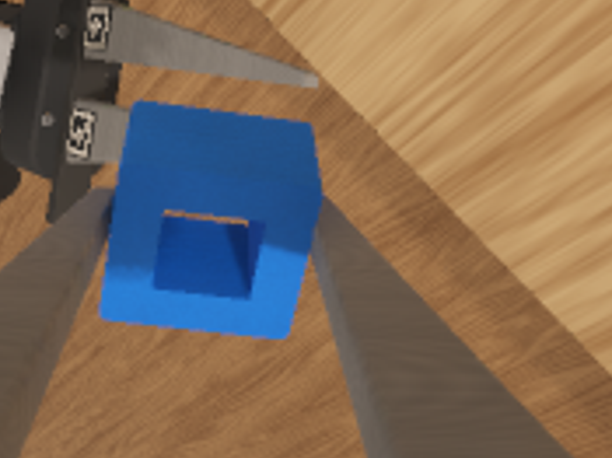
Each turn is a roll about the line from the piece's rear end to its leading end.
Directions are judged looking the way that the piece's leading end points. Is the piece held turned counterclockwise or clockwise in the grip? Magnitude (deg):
7 degrees clockwise
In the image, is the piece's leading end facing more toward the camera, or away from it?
away
